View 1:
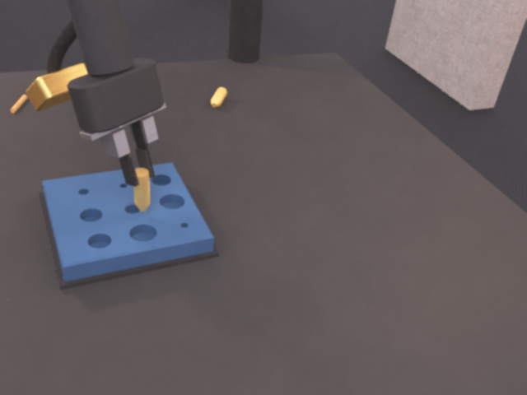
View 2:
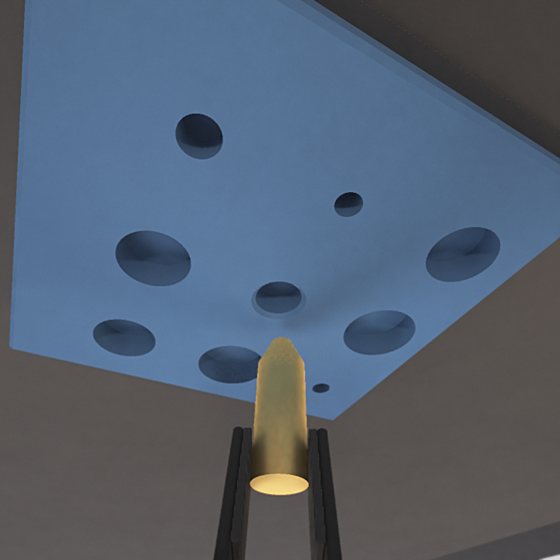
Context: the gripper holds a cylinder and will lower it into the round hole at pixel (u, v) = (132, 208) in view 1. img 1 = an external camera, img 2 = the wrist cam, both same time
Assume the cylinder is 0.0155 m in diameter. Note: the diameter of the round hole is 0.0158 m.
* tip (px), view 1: (143, 209)
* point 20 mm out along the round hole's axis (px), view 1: (132, 192)
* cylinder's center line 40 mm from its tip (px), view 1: (140, 177)
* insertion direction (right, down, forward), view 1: [-0.10, 0.81, 0.58]
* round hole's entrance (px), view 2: (278, 301)
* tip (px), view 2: (281, 343)
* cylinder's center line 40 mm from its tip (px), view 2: (279, 460)
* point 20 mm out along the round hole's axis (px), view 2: (280, 349)
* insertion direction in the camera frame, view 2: [-0.03, -0.68, 0.73]
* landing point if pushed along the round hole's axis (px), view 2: (281, 329)
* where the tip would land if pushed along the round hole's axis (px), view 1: (143, 214)
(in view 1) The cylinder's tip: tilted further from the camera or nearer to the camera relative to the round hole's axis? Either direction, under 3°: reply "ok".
ok
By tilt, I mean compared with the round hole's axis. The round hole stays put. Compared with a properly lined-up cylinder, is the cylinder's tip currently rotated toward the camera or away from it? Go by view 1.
The tip is rotated 2° away from the camera.
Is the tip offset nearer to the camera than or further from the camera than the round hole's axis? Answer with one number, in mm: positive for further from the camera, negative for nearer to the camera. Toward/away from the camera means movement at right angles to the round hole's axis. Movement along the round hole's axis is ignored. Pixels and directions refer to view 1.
-11.0
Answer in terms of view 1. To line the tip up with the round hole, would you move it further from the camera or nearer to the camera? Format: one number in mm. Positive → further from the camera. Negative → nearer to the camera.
11.0
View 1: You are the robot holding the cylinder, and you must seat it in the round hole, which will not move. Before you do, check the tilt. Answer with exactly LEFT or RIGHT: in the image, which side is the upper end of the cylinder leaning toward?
LEFT
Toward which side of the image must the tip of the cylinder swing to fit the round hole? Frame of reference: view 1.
Left
